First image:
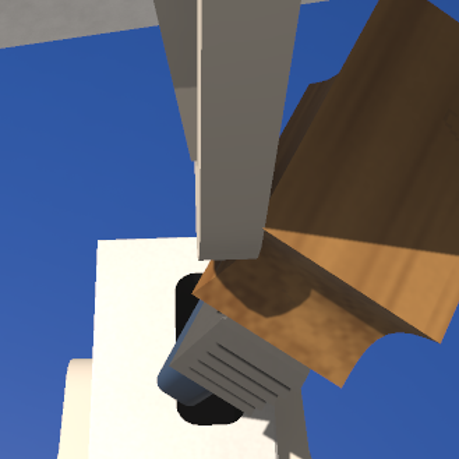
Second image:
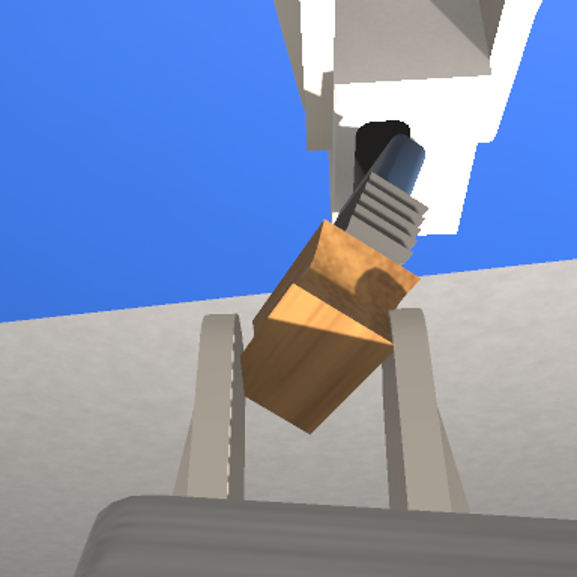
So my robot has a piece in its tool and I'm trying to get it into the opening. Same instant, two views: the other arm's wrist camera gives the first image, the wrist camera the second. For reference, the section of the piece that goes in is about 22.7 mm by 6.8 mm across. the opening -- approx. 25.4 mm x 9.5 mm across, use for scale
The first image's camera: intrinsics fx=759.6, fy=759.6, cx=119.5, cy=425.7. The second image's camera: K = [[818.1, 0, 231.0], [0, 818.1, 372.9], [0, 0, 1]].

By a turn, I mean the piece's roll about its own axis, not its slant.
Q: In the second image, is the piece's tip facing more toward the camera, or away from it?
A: Away

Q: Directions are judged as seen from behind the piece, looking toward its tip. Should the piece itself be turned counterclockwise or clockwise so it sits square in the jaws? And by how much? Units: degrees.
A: 29° counterclockwise

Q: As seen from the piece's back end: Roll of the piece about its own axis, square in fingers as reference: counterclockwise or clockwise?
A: Clockwise

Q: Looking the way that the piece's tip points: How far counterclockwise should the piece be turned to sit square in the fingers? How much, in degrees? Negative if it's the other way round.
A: 29
